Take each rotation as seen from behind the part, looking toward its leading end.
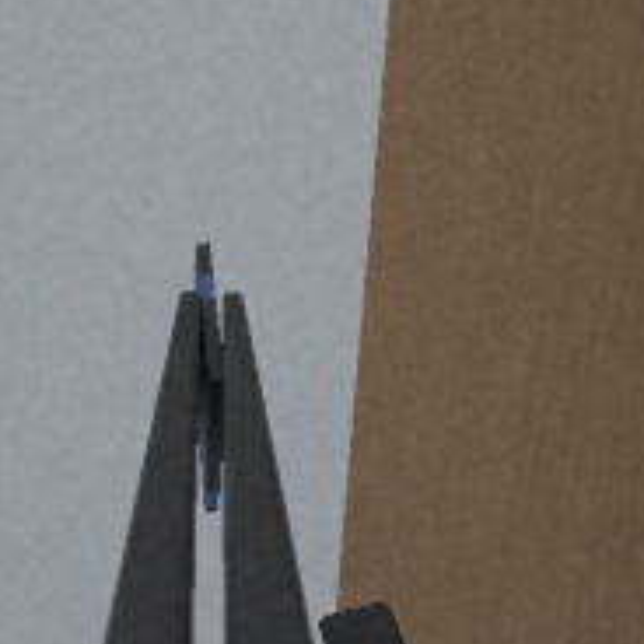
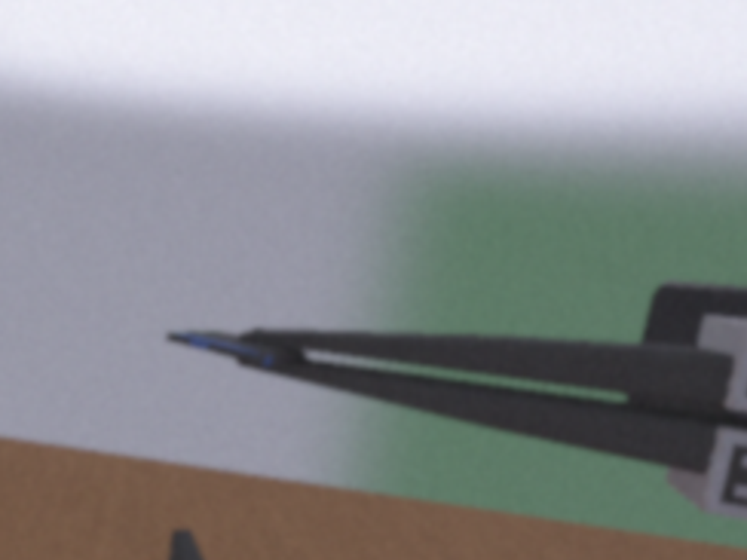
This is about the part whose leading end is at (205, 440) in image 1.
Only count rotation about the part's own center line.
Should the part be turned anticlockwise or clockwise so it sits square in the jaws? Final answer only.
clockwise
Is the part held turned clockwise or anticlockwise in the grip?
anticlockwise
